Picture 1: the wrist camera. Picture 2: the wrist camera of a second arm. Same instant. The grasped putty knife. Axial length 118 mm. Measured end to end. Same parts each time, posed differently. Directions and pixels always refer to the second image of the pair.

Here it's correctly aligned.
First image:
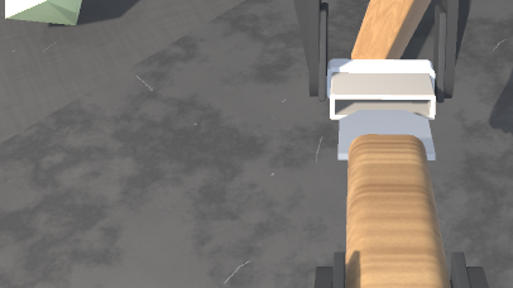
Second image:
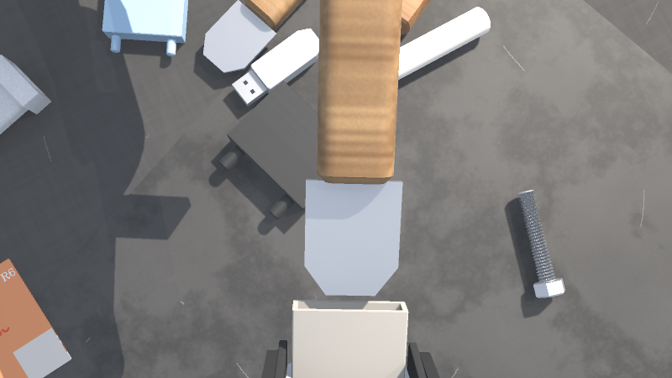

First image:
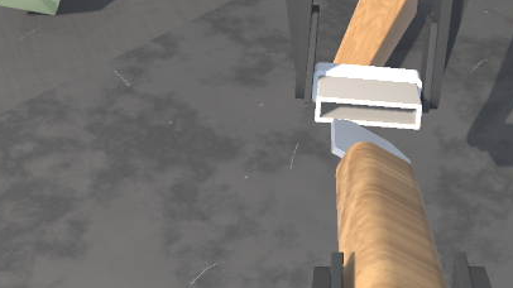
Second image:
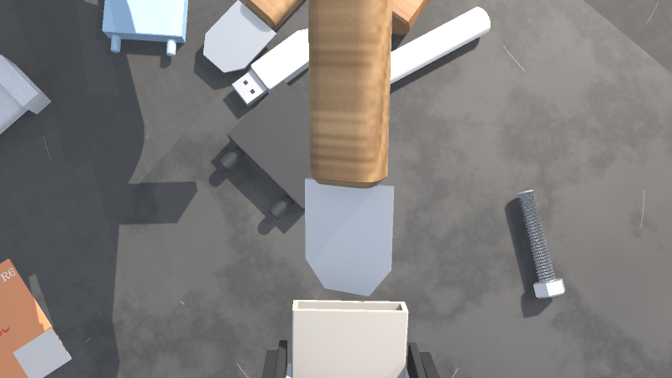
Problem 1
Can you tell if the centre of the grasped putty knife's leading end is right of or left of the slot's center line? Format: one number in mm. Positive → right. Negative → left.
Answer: -0.9

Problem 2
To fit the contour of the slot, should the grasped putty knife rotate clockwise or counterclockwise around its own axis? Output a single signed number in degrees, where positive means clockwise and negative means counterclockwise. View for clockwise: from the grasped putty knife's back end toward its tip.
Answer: -26

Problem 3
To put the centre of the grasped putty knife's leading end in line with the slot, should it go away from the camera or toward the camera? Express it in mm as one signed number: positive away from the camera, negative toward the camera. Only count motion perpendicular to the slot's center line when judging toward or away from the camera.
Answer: -5.0
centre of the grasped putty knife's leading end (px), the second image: (347,291)
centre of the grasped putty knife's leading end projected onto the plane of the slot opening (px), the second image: (346,298)
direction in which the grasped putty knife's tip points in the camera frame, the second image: [0.00, 0.96, 0.27]

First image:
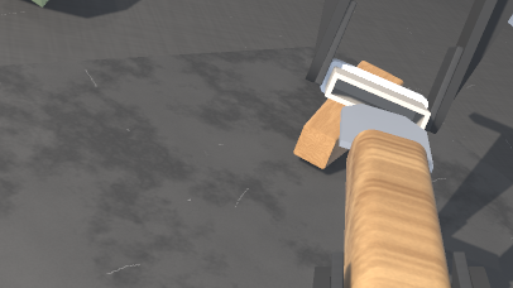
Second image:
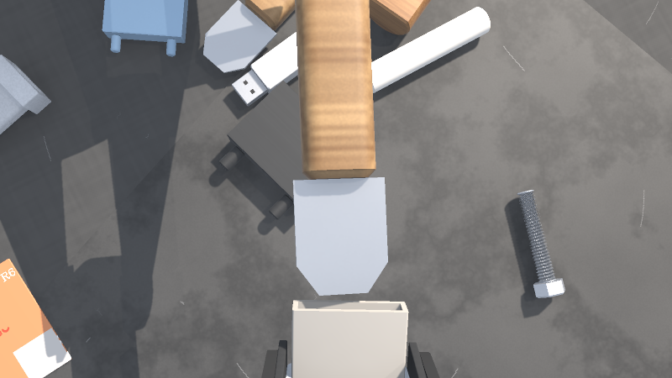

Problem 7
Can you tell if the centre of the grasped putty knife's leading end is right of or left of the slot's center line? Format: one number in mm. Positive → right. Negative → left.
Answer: -1.8

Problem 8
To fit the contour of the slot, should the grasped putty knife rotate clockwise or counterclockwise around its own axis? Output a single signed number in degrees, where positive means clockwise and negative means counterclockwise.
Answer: 6

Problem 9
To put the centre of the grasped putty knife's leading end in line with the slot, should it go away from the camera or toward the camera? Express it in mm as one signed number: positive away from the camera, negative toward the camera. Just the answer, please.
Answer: -0.8
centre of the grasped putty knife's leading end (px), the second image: (343,294)
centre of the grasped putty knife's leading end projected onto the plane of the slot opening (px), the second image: (343,304)
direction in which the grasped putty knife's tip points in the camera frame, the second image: [0.04, 1.00, 0.00]
